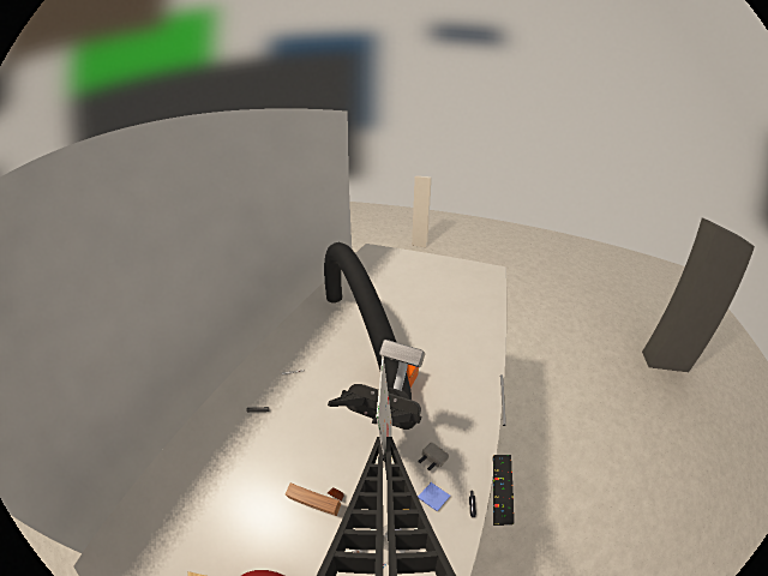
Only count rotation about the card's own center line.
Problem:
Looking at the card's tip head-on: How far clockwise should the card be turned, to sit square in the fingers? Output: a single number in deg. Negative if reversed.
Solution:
-7
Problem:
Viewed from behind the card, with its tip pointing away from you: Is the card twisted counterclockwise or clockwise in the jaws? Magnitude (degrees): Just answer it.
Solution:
7° counterclockwise
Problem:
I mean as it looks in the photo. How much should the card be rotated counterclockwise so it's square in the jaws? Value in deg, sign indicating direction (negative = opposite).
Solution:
-7
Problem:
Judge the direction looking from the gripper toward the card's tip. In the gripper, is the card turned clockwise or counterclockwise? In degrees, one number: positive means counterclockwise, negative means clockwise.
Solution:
7
